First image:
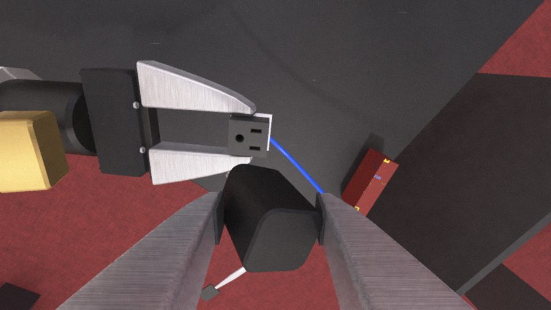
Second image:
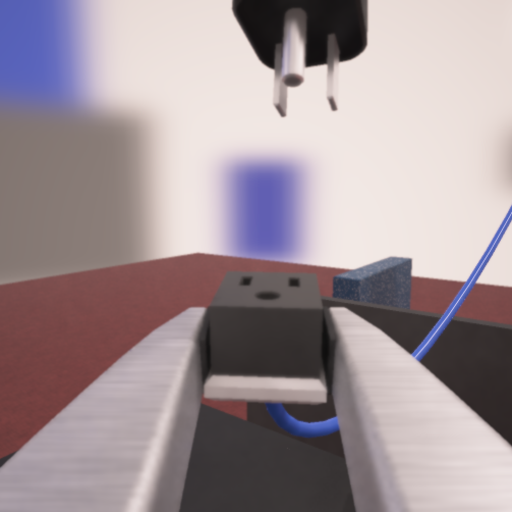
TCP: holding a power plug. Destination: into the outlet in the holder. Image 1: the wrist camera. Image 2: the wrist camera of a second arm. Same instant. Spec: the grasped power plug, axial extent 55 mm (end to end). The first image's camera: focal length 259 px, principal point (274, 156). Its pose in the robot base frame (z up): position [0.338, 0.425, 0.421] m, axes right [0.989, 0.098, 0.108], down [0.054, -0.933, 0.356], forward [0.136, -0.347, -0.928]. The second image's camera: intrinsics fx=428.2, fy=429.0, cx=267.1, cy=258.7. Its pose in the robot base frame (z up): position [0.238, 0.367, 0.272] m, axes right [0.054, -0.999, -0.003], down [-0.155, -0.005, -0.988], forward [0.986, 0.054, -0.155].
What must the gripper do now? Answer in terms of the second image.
Tilt the power plug's rear end 24.4° to the near side, pivoting on its leading end. Turn it 16.5° counterclockwise, as seen from its rear end. Move the power plug 7 mm left. Then push it straight in.
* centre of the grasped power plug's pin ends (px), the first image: (240, 176)
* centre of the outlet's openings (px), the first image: (248, 139)
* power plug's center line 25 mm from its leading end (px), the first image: (256, 200)
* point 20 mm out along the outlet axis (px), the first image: (245, 148)
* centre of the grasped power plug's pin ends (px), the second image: (299, 96)
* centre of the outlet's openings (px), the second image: (268, 287)
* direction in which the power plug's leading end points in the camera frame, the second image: [-0.05, 0.98, -0.17]
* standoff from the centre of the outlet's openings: 45 mm
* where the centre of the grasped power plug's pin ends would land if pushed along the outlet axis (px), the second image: (294, 288)
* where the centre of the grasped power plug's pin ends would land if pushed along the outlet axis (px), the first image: (247, 148)
